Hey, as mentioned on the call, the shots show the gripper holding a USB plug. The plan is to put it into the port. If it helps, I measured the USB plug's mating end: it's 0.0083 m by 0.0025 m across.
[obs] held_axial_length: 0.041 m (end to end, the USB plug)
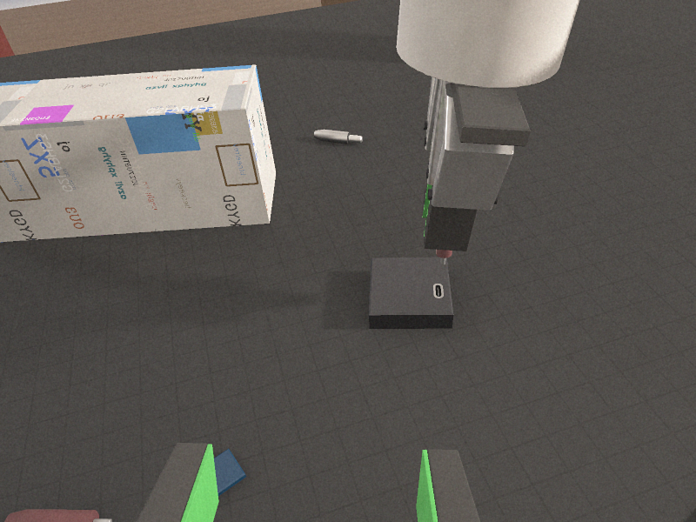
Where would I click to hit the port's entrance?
(438, 290)
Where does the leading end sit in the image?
(442, 259)
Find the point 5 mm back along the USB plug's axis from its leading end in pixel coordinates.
(443, 252)
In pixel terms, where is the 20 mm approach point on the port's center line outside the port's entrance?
(440, 263)
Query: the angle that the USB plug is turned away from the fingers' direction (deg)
5°
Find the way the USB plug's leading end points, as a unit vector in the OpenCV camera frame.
[0.05, 0.73, 0.68]
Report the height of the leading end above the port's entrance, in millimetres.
18.2 mm
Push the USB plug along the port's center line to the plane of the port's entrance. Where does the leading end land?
(440, 284)
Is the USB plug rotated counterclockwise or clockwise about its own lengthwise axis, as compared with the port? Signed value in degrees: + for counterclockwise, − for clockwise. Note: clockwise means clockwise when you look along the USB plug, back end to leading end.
-1
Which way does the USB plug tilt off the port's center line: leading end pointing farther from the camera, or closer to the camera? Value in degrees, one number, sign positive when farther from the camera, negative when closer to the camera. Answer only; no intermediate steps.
0
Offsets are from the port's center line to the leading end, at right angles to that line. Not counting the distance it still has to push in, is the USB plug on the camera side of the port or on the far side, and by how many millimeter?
On the far side, 4.7 mm.
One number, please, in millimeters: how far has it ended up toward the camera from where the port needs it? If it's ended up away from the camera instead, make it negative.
-4.7 mm
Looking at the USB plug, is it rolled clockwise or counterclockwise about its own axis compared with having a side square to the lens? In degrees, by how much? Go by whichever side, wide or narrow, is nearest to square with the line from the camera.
Counterclockwise, 6°
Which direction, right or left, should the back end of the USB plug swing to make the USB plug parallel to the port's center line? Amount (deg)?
0°
